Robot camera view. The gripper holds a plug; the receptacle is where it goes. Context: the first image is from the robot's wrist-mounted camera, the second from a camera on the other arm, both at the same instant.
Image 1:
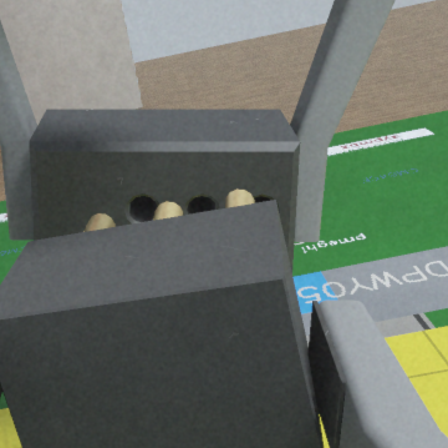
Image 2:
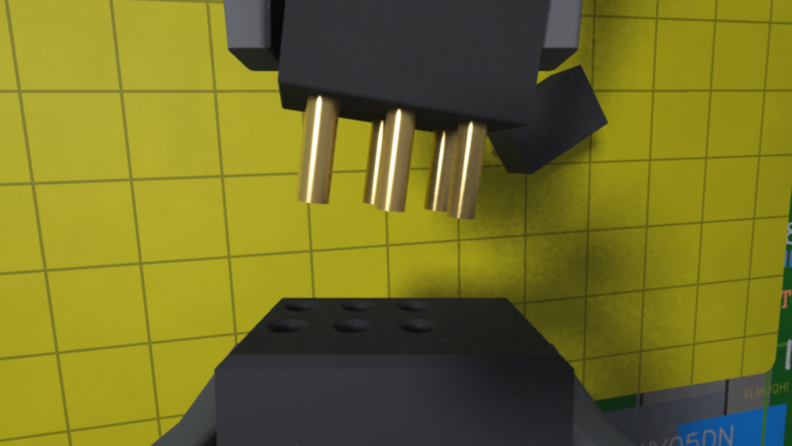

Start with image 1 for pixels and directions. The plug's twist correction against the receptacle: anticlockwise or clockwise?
The twist correction is clockwise.
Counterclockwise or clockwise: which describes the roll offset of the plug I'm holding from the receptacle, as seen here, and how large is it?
Counterclockwise, 14.0°.
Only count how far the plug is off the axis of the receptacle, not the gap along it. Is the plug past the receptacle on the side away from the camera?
No
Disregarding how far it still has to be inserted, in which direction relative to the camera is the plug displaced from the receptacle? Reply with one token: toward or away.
toward
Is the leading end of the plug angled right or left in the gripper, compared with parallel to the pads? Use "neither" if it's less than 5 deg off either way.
right
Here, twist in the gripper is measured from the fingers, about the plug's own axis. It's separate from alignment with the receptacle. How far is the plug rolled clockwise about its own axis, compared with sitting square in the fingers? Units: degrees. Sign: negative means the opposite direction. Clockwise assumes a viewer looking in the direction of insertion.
-14.0
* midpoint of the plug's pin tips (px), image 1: (177, 246)
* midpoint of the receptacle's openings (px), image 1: (201, 238)
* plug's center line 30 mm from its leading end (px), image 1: (155, 360)
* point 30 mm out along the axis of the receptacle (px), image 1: (213, 325)
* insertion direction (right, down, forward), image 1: [0.03, -0.26, 0.96]
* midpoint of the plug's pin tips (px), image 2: (381, 206)
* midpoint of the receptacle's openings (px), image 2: (355, 315)
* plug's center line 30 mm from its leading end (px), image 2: (403, 27)
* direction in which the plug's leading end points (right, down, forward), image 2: [-0.12, 0.99, 0.07]
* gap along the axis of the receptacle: 22.3 mm
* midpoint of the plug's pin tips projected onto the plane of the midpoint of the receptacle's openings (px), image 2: (382, 333)
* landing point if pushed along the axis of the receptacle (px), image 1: (174, 192)
